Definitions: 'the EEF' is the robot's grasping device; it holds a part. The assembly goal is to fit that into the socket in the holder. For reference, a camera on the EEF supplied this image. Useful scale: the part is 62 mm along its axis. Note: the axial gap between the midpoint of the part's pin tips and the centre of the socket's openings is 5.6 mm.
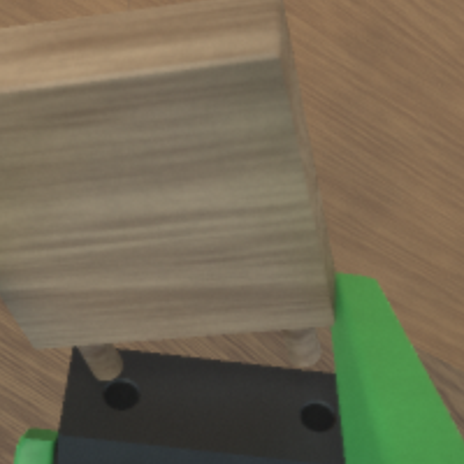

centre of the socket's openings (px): [220, 405]
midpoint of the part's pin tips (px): [205, 362]
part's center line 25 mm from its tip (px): [164, 263]
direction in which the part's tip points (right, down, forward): [0.20, 0.51, 0.84]
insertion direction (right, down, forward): [-0.12, 0.57, 0.81]
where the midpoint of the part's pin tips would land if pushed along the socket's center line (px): [201, 383]
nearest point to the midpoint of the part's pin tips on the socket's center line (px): [224, 384]

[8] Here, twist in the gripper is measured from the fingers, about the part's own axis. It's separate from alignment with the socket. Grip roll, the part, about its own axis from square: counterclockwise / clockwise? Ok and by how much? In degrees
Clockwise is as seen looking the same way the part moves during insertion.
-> 1.5 deg counterclockwise

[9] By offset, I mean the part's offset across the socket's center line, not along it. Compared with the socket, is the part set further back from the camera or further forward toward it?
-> Further back

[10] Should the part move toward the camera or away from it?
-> toward

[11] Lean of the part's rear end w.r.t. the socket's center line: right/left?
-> left

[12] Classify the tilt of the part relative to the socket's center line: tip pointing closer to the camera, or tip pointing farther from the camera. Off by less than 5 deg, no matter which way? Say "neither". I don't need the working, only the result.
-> farther

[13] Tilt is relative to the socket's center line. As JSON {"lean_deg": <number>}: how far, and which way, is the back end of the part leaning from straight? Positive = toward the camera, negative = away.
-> {"lean_deg": 6.9}
